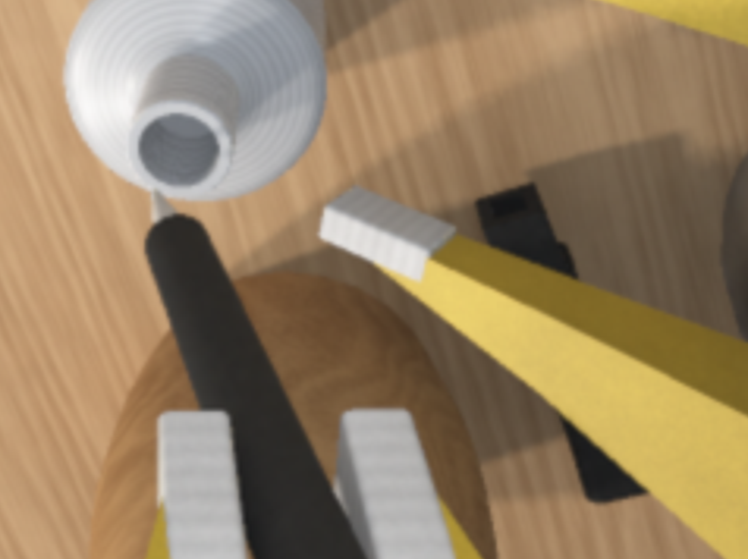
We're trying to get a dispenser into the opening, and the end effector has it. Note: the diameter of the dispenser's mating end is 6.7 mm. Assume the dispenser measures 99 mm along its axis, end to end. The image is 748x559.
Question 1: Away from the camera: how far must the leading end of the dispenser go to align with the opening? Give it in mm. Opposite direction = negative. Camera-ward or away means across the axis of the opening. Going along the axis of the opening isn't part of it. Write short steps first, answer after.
Tip at (155, 192), opening at (178, 150)
Gap along the axis ≈ 7.3 mm
Pushed straight in, it lands at (160, 172)
Its miss has a component of 25.3 px farther from the camera
Scale that way ≈ 4.98 px/mm
Offset = 25.3 / 4.98 = 5.1 mm
Answer: -5.1
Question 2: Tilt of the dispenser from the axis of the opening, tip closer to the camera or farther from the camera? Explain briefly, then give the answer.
Tip at (155, 192)
50 mm back along its center line: (217, 341)
If it were straight, that would be at (108, 379)
The difference has a component of 52.7 px closer to the camera
At about 6.23 px/mm, that's 52.7 / 6.23 = 8.5 mm
Its tail end leans asin(8.5 / 50) = 10° that way, so its tip points farther from the camera
Answer: farther
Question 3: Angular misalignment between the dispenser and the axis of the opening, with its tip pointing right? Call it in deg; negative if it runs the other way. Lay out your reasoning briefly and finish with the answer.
Tip at (155, 192)
50 mm back along its center line: (217, 341)
If it were straight, that would be at (108, 379)
The difference has a component of 97.1 px right
At about 7.64 px/mm, that's 97.1 / 7.64 = 12.7 mm
Its tail end leans asin(12.7 / 50) = 15° that way, so its tip points left
Answer: -15
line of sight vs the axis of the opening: 28 degrees
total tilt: 18 degrees
